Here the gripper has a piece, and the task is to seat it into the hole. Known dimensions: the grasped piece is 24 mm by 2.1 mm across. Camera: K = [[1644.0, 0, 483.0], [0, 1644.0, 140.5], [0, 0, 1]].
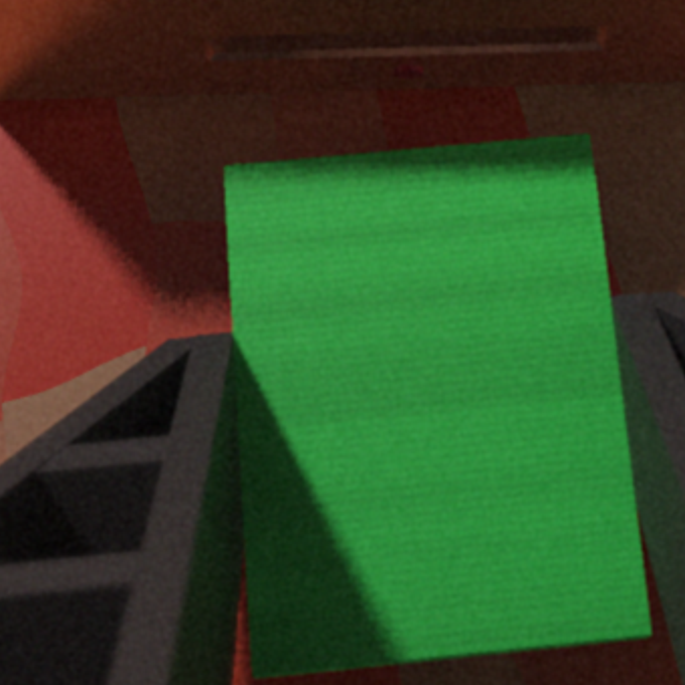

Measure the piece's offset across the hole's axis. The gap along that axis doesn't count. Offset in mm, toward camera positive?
-2.1 mm

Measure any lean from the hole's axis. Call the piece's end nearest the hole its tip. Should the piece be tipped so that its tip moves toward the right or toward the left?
Its tip should move toward the right.

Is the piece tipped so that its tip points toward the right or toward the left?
Its tip points toward the left.

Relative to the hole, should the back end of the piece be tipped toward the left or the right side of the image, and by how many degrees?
Toward the left side, 4 degrees
